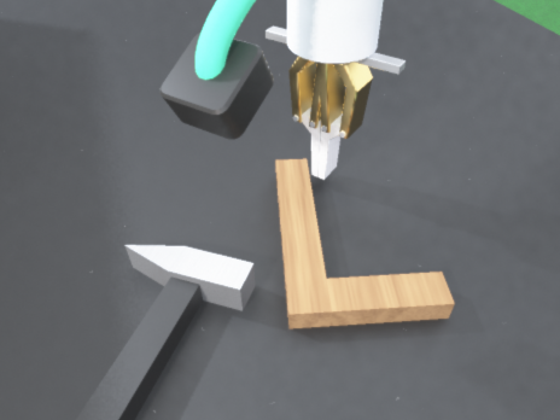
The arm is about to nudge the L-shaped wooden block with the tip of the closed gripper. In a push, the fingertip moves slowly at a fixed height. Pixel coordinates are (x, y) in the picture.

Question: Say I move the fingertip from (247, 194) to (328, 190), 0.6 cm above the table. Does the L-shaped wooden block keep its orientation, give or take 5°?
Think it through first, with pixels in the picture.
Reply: In the picture, it goes mostly right.
The center of mass is at (325, 251).
The push's line passes above the center of mass.
Pushing right, above the center of mass, turns it clockwise.
Answer: No.
